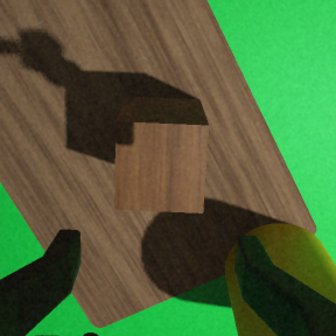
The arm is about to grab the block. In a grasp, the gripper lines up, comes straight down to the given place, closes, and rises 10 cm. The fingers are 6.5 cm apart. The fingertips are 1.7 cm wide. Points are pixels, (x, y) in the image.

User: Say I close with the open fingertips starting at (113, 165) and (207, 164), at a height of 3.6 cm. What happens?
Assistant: It's held firmly, and lifts cleanly.
